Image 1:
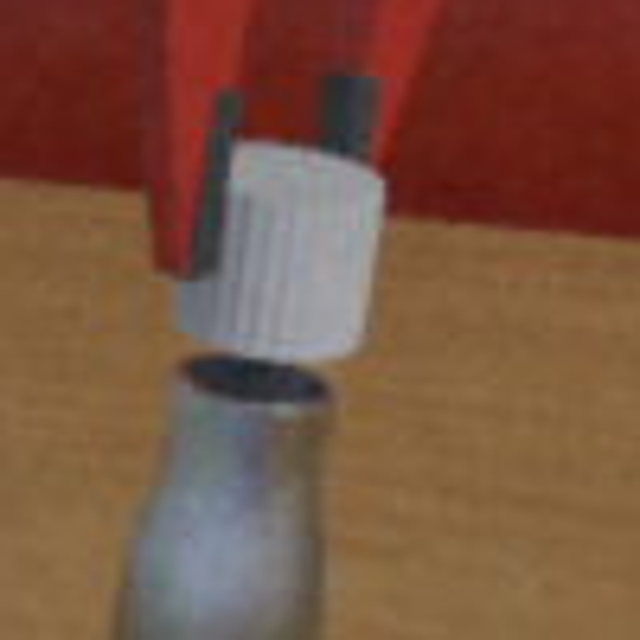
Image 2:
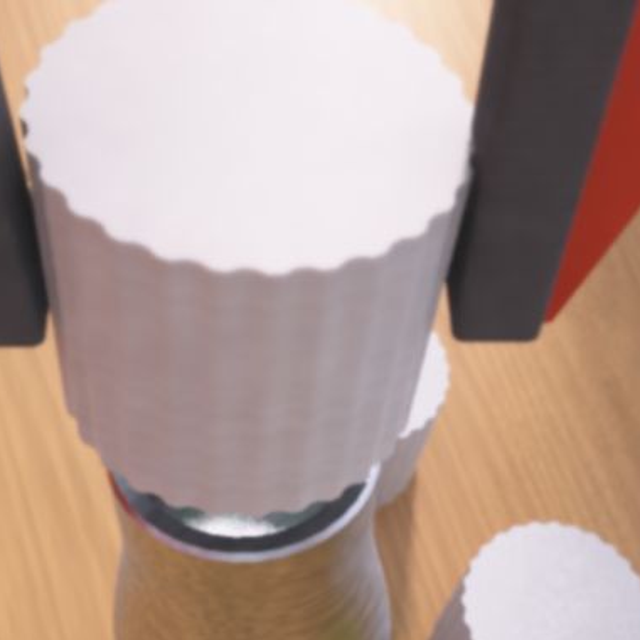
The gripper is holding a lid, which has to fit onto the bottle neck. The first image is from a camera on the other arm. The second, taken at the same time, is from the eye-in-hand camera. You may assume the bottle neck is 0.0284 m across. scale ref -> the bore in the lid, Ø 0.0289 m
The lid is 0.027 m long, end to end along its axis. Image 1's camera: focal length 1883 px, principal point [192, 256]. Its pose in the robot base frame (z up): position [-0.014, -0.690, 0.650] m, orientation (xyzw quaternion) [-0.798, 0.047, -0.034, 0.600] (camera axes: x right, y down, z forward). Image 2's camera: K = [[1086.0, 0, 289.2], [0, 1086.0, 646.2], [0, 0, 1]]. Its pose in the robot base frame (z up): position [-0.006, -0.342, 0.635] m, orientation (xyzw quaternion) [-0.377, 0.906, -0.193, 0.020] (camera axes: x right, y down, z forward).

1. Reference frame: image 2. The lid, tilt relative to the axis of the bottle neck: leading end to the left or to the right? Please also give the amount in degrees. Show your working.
Leading end at [239, 374]
20 mm back along its center line: [248, 194]
If it were straight, that would be at [230, 199]
The difference has a component of 17.8 px to the right
At about 12.88 px/mm, that's 17.8 / 12.88 = 1.4 mm
Its back end leans asin(1.4 / 20) = 4° that way, so its leading end points to the left
Answer: 4 degrees left

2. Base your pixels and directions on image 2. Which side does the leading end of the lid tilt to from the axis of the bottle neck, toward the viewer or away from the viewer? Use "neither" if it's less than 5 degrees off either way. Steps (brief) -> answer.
If it were straight, the lid would be seen about 41° from end-on
It's seen about 43° from end-on
Its back end leans 43 - 41 = 2° away from the viewer, so its leading end points toward the viewer
Answer: neither

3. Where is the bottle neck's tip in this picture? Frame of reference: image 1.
[256, 378]

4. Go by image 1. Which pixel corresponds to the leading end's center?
[265, 324]

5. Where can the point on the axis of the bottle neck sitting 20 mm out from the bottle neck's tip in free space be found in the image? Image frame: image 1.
[273, 267]

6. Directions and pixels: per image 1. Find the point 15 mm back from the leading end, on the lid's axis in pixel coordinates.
[276, 241]

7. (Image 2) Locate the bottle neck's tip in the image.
[243, 439]

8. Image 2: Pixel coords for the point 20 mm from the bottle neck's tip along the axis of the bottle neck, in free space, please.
[235, 293]

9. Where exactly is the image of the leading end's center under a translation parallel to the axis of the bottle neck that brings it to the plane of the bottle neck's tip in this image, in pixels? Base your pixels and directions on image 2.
[242, 439]

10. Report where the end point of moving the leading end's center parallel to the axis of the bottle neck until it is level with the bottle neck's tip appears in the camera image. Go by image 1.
[256, 378]
